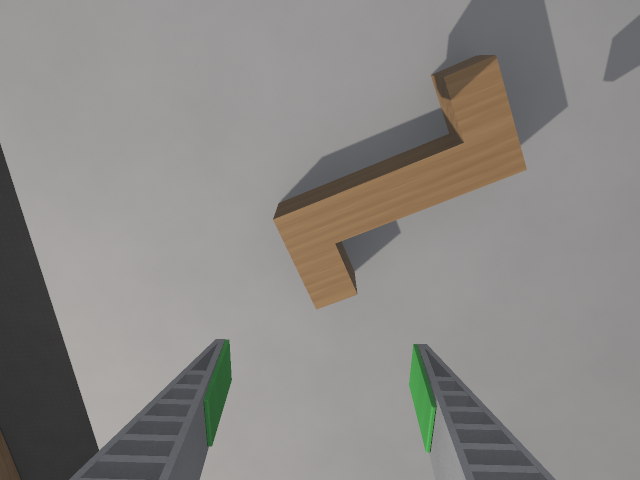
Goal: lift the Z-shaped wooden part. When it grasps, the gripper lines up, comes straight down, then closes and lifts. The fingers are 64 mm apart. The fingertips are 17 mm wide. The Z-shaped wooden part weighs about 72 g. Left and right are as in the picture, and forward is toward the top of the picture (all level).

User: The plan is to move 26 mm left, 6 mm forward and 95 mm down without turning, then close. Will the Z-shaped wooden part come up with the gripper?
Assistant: No

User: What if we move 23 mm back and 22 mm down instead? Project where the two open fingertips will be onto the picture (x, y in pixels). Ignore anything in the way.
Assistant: (245, 375) and (398, 379)

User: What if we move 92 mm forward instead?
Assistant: (208, 87) and (433, 92)

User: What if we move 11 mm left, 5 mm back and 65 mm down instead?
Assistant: (234, 288) and (365, 291)

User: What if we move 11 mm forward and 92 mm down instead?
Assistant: (262, 238) and (383, 241)

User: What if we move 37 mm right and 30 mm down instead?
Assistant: (333, 317) and (488, 321)

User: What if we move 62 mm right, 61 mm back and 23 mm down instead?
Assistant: (388, 446) and (532, 450)

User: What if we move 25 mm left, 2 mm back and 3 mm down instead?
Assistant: (165, 358) and (341, 363)

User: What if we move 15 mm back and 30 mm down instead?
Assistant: (246, 347) and (396, 351)
